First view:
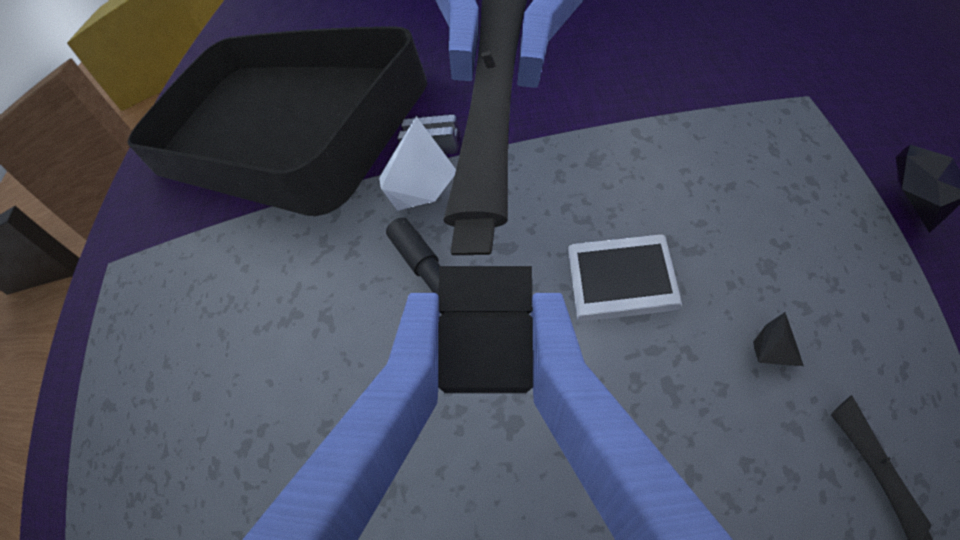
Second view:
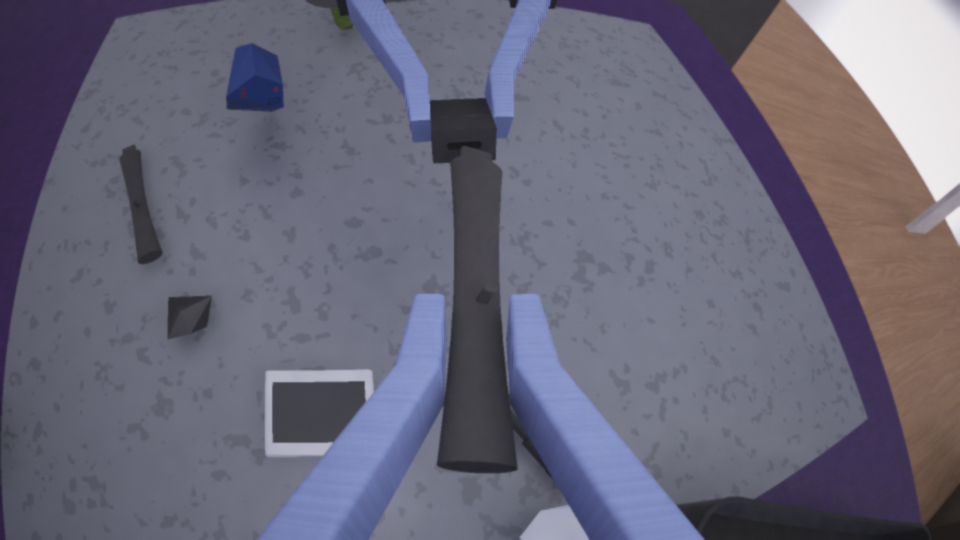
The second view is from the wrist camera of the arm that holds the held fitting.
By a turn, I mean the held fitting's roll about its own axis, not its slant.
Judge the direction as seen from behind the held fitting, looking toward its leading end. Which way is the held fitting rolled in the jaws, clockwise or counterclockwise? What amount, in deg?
19° clockwise
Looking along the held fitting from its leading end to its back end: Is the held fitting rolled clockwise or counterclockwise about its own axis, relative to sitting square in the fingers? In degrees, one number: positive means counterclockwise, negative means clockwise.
+19
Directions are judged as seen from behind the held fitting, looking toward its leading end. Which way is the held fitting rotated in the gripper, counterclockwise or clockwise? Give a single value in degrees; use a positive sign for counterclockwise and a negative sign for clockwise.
-19
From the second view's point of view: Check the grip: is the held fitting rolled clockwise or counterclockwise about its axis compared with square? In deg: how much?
19° clockwise
